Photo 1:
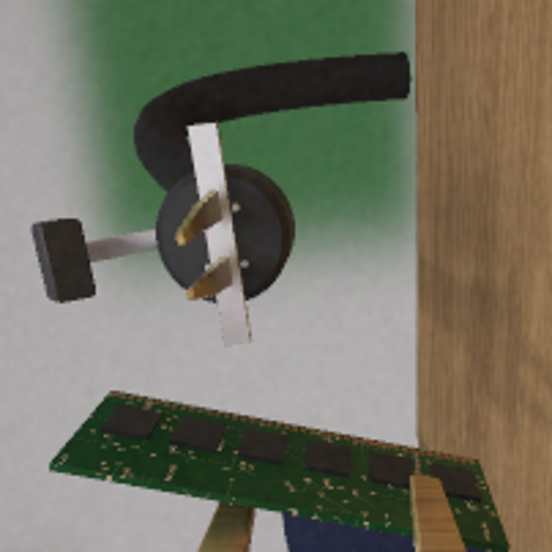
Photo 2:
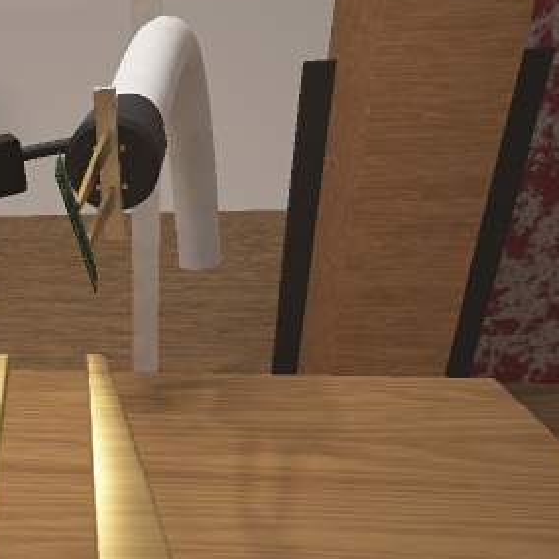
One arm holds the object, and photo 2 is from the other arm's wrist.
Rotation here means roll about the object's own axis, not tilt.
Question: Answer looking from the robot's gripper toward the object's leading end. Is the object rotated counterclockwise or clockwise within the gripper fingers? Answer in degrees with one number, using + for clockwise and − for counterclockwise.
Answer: 12
